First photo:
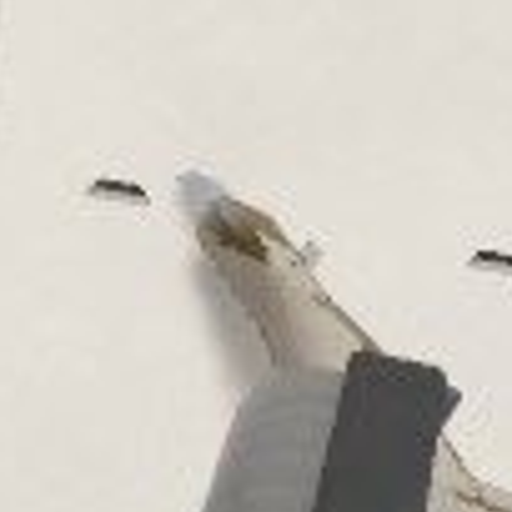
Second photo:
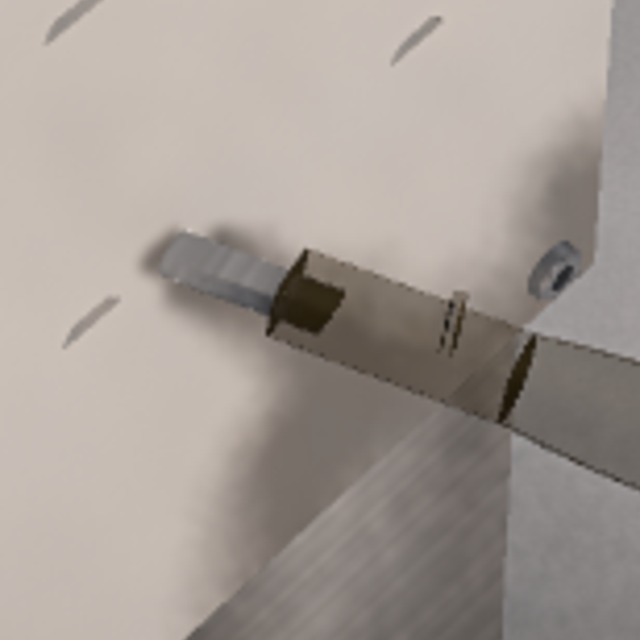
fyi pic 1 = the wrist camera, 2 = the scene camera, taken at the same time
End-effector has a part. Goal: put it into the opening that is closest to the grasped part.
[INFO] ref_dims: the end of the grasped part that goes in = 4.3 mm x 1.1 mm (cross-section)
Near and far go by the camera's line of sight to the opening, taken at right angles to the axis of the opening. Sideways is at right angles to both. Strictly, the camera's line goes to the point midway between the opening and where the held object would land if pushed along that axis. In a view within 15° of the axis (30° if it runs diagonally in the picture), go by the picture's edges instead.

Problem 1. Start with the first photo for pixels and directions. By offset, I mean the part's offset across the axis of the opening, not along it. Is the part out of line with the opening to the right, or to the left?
right
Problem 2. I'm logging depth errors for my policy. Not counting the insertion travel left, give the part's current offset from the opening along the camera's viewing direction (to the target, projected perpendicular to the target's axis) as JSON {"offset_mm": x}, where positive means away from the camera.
{"offset_mm": -2.0}
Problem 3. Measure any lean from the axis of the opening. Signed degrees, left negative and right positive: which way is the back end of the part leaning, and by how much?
+20°
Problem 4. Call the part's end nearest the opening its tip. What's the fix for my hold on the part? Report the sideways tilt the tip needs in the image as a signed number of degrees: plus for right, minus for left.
20°
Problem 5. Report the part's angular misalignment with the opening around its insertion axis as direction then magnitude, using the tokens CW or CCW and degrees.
CW 20
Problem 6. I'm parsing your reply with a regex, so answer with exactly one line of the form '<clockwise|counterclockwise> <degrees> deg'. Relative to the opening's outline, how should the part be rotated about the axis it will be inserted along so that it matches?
counterclockwise 20 deg
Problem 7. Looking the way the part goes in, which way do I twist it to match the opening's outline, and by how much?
Counterclockwise, 20°
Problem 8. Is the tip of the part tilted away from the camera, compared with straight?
No
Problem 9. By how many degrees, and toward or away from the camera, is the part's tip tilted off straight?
3 degrees, toward the camera.
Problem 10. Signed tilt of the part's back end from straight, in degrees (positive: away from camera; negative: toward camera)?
+3°
